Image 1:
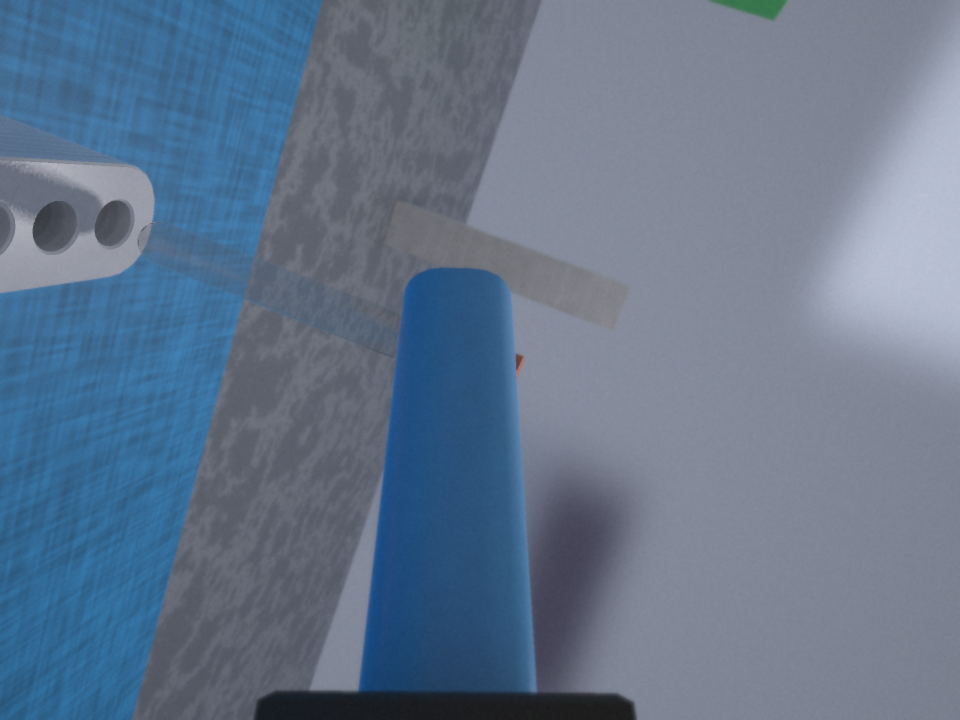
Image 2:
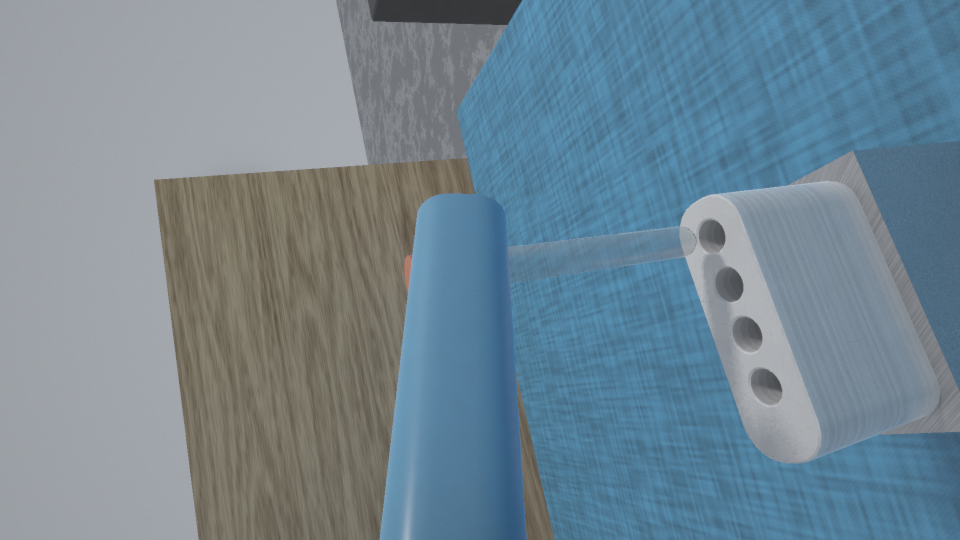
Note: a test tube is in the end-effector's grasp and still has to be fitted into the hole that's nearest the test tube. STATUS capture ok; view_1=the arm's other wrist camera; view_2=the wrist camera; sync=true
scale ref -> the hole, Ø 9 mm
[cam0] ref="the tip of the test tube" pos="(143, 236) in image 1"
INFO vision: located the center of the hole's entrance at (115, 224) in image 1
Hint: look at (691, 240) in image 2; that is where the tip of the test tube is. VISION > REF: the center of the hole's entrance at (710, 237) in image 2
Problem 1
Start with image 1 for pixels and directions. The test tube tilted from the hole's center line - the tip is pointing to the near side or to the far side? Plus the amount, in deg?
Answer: 1° to the near side
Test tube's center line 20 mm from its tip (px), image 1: (237, 273)
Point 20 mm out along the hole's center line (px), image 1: (207, 260)
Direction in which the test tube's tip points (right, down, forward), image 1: [-0.92, -0.36, 0.12]
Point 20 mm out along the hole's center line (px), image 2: (648, 246)
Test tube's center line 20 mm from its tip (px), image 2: (628, 249)
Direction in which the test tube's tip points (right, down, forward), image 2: [0.92, -0.13, 0.37]
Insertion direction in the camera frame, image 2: [0.92, -0.14, 0.37]
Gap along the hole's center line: 6.3 mm
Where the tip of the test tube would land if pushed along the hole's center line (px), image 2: (710, 237)
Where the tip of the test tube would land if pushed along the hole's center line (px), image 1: (114, 224)
